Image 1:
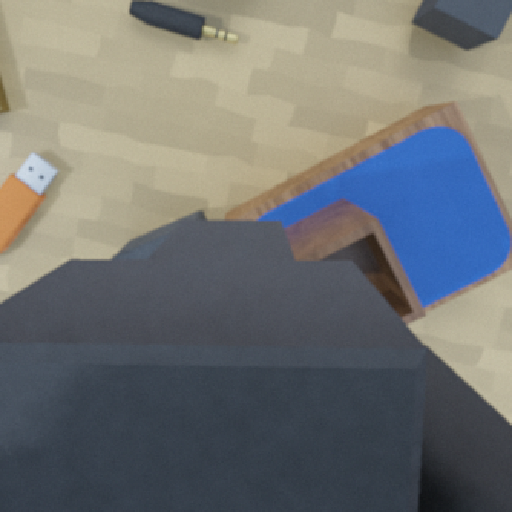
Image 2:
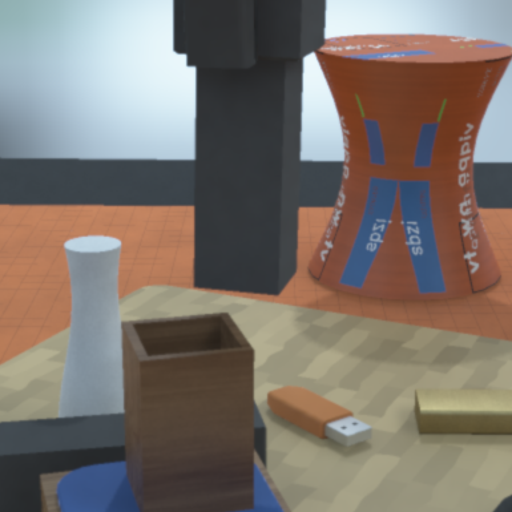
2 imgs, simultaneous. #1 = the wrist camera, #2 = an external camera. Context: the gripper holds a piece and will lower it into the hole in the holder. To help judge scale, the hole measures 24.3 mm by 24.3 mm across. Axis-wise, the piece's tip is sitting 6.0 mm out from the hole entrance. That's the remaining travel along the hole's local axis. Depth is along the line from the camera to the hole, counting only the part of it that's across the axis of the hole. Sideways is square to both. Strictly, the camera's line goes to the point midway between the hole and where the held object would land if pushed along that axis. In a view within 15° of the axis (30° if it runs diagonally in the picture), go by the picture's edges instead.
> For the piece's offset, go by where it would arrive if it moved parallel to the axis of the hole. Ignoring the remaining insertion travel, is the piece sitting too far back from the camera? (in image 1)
No.

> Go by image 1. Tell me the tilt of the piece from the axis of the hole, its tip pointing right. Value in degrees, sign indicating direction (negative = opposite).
1.0

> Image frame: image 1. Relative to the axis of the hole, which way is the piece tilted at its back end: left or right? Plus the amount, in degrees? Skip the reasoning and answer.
Left, 1.0°

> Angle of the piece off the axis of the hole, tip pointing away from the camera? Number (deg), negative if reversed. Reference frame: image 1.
1.4

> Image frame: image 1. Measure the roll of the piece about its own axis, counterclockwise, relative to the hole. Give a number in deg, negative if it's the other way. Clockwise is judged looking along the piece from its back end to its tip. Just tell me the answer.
-28.4

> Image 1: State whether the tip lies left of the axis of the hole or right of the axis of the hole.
Left

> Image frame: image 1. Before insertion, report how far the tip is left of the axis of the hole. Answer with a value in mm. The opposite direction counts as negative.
26
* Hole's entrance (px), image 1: (351, 293)
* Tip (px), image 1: (231, 267)
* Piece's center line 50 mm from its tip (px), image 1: (218, 345)
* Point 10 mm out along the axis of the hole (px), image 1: (360, 306)
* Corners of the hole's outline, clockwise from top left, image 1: (289, 275), (373, 231), (414, 311), (331, 353)
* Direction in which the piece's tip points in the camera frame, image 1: [0.03, -0.15, 0.99]
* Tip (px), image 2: (246, 279)
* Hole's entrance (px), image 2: (185, 335)
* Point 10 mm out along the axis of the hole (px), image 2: (185, 299)
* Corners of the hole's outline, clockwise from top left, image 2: (131, 323), (220, 316), (242, 347), (147, 356)
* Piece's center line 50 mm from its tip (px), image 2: (250, 103)
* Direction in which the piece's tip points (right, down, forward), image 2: [-0.04, 0.96, 0.29]
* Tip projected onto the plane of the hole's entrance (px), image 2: (246, 299)
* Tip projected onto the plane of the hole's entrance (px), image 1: (232, 262)

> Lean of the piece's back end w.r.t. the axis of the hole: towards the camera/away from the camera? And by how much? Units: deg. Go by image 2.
Away, 1.2°
